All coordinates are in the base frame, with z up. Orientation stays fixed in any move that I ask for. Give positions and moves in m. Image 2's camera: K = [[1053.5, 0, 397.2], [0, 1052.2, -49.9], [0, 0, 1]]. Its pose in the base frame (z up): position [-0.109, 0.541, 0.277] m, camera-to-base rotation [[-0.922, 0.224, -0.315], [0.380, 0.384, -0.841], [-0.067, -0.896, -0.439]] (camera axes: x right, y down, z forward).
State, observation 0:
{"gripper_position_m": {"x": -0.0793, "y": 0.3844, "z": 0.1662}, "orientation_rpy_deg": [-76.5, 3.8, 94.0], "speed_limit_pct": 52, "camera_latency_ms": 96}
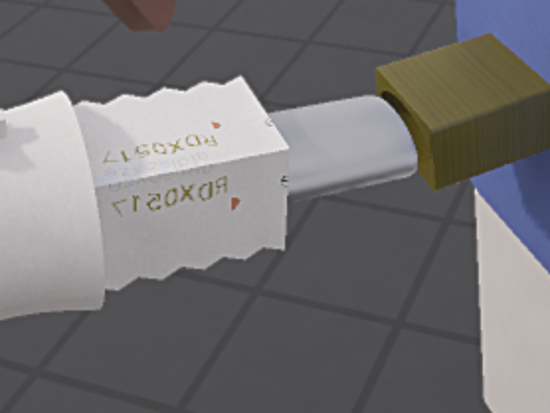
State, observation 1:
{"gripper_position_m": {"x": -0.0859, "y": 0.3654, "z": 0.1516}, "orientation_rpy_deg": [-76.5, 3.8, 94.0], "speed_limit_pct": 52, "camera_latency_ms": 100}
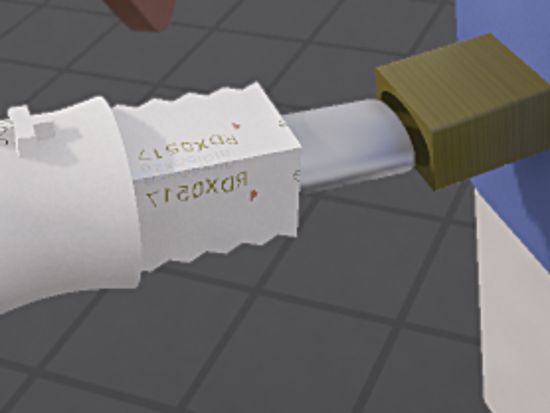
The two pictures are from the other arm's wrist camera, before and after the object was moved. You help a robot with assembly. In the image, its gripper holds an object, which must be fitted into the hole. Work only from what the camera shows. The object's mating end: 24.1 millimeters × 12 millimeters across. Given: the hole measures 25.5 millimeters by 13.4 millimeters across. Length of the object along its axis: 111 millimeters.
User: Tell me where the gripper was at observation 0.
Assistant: {"x": -0.0793, "y": 0.3844, "z": 0.1662}
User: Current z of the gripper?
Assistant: 0.1516 m
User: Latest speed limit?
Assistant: 52%
